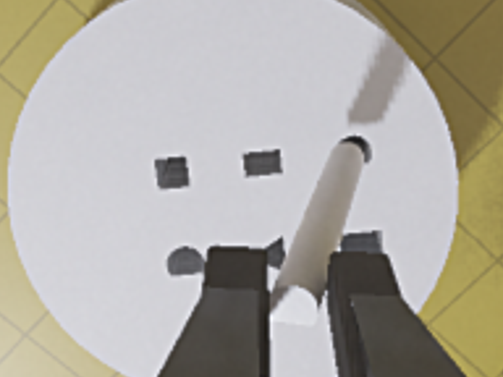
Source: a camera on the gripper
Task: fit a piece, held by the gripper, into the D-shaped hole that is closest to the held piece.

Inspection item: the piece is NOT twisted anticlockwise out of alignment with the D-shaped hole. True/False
True
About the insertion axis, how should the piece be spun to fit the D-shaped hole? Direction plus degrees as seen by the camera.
CCW 9°
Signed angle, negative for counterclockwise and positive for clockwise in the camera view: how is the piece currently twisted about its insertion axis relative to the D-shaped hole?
9°
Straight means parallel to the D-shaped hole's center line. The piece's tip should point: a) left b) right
a
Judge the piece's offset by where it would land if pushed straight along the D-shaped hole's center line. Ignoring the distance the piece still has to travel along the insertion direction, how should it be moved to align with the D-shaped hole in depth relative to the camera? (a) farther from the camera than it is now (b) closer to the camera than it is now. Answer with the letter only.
a
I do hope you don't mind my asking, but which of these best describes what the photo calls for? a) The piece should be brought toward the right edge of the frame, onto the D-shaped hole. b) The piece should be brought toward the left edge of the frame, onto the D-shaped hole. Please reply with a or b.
a
